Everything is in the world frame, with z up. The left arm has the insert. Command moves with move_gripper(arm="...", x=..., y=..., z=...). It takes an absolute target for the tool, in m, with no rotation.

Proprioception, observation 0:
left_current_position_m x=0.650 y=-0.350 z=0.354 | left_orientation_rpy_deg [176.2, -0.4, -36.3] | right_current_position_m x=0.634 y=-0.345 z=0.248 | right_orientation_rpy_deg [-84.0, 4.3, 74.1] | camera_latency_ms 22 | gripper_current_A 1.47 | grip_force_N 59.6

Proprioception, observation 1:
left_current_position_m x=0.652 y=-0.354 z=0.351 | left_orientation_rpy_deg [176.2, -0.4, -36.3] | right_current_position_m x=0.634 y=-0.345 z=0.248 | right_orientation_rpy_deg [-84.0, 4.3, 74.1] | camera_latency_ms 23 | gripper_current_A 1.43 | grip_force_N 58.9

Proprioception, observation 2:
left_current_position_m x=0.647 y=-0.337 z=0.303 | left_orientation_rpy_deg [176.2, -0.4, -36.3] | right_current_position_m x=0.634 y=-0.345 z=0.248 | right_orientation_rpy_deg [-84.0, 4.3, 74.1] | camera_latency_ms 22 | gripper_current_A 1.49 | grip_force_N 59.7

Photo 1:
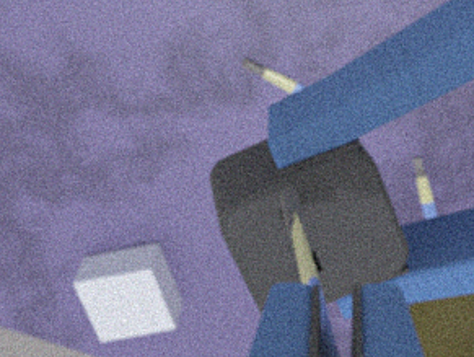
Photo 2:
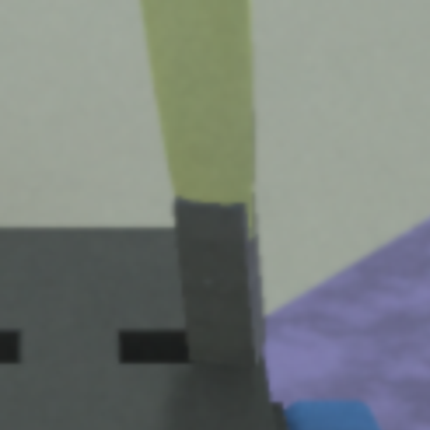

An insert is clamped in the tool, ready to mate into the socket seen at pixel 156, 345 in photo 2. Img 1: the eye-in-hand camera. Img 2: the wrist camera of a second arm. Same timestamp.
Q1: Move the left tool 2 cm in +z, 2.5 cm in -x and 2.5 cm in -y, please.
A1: move_gripper(arm="left", x=0.622, y=-0.362, z=0.323)
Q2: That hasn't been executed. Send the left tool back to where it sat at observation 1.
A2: move_gripper(arm="left", x=0.652, y=-0.354, z=0.351)
